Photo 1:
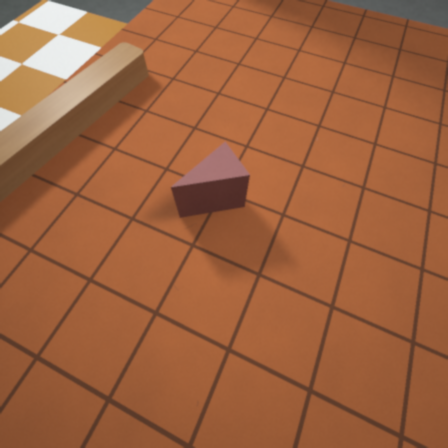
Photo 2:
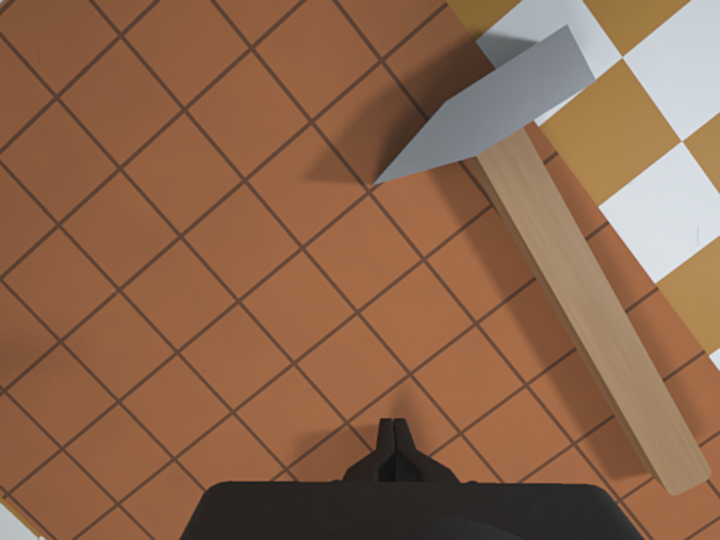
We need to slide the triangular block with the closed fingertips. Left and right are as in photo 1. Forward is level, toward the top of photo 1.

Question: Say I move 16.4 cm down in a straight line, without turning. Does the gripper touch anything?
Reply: Yes
